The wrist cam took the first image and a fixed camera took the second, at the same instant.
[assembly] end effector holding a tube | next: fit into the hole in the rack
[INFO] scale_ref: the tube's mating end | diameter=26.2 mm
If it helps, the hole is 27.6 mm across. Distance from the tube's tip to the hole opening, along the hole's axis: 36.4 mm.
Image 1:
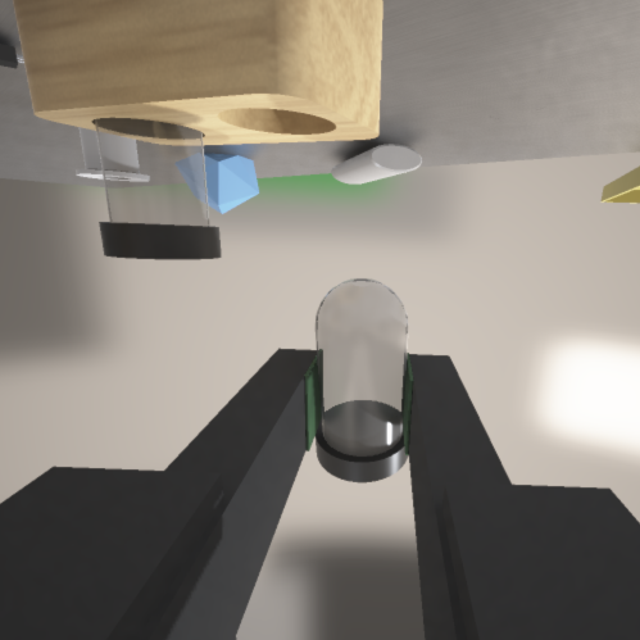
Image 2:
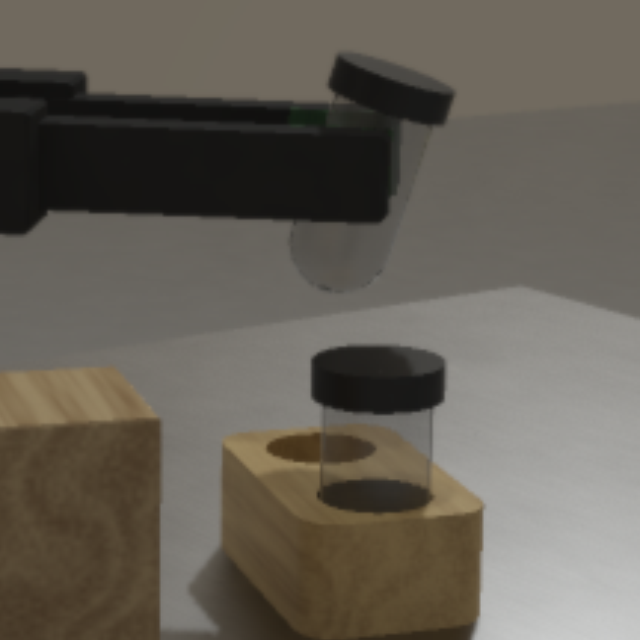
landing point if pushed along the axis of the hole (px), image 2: (322, 425)
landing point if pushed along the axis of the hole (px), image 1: (365, 125)
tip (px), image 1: (361, 282)
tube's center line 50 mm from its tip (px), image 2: (385, 106)

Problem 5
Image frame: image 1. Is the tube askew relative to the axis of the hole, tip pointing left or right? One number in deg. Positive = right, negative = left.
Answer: -3

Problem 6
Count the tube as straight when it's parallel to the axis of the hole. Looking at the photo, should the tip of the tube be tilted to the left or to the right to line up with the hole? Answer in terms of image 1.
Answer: To the right.
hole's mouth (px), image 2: (321, 448)
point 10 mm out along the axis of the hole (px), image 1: (280, 169)

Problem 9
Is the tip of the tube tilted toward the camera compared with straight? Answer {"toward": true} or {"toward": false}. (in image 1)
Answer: {"toward": true}
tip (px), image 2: (325, 289)
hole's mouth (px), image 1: (278, 122)

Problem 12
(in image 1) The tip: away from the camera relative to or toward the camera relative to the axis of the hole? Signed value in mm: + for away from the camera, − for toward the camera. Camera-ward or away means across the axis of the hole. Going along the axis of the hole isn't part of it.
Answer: -4.5

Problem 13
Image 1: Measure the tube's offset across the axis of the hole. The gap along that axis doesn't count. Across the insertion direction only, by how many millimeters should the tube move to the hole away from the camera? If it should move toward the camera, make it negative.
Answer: +4.5 mm
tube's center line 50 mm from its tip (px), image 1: (362, 427)
